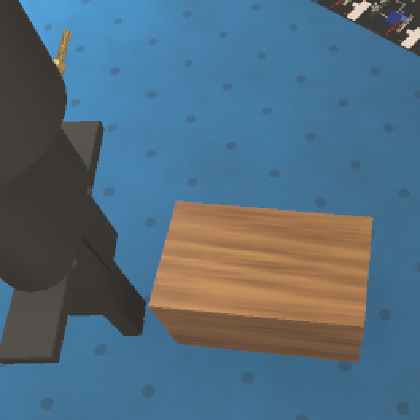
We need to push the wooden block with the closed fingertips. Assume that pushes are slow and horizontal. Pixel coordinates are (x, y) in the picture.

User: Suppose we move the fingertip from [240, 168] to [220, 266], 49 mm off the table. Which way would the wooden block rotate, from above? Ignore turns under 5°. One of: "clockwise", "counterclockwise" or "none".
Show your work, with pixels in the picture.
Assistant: In the picture, it goes mostly down.
The center of mass is at [270, 284]. Projected to the push's height, it's at [266, 266].
The push's line passes left of the center of mass.
Pushing down, left of the center of mass, turns it counterclockwise.
Answer: counterclockwise
